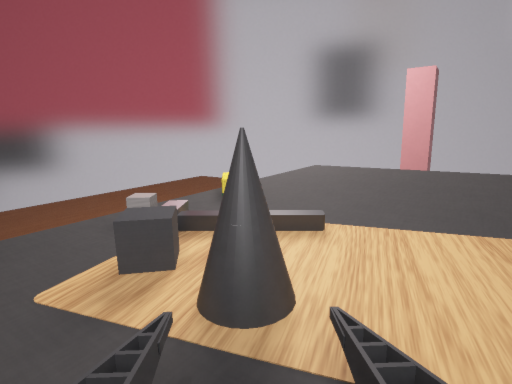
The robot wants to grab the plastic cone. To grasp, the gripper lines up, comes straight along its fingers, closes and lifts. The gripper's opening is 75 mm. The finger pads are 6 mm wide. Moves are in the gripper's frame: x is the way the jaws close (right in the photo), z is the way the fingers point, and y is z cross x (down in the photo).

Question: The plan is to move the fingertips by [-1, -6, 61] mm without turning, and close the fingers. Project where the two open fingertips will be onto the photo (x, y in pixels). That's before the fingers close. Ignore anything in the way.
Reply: [191, 255] and [304, 252]

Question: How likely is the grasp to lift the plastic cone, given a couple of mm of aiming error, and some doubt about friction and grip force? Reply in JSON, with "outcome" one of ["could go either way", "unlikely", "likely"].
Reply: {"outcome": "could go either way"}

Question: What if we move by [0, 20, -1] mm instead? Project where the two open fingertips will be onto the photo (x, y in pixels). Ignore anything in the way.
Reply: [175, 355] and [329, 349]

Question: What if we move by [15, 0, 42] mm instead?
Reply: [213, 275] and [335, 271]

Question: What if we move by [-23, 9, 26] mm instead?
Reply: [143, 305] and [276, 301]
